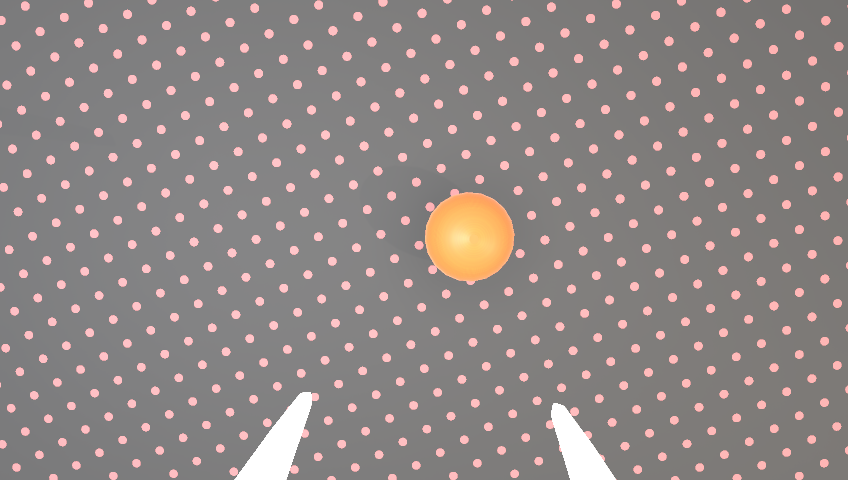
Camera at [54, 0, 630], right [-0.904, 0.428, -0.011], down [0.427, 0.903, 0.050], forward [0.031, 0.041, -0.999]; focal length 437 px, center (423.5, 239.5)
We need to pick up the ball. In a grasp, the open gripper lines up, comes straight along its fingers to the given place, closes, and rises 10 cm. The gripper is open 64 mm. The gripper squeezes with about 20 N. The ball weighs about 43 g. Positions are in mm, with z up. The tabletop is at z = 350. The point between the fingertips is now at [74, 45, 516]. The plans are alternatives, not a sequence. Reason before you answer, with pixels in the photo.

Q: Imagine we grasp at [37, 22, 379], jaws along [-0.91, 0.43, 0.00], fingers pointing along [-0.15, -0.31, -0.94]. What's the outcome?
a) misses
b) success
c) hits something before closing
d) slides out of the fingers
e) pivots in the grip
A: Open fingertips: [415, 239] and [527, 238]
Their height above the table: 29 mm
Way in: clear.
The fingers overlap it by 22 mm from their tips.
Width at the pads: 50 mm
Once gripped, the pads press on it about 10° from head-on.
Weight: about 43 g
Center of mass: [469, 236]
The pads can hold that.
Answer: b

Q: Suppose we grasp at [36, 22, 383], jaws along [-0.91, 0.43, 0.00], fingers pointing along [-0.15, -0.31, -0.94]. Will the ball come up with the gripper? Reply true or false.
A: Open fingertips: [416, 239] and [529, 239]
Their height above the table: 33 mm
Way in: clear.
The fingers overlap it by 18 mm from their tips.
Width at the pads: 48 mm
Once gripped, the pads press on it about 15° from head-on.
Weight: about 43 g
Center of mass: [469, 236]
The pads can hold that.
Answer: true
